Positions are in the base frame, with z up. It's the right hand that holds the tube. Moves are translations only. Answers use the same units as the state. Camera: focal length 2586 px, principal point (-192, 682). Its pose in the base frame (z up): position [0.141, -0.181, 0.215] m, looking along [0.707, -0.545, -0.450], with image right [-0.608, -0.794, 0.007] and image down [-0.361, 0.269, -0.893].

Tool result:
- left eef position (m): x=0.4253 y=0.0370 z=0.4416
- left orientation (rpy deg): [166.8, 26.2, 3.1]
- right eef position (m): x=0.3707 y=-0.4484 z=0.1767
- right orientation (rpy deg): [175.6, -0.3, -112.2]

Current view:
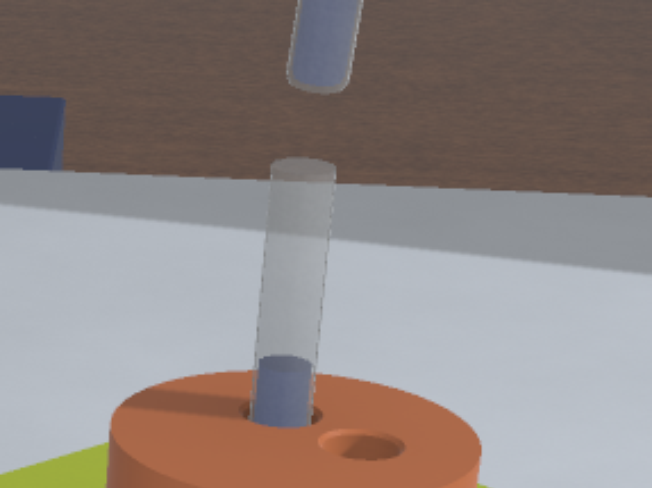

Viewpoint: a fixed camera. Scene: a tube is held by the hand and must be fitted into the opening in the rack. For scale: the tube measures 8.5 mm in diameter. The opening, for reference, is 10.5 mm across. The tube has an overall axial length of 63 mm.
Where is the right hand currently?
x=0.3707 y=-0.4484 z=0.1767
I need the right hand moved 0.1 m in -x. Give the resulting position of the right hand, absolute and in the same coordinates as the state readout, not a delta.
x=0.2707 y=-0.4484 z=0.1767
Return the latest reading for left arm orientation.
[166.8, 26.2, 3.1]
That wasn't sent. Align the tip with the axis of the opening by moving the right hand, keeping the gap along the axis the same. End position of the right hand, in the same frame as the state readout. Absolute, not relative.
x=0.3466 y=-0.4370 z=0.1767
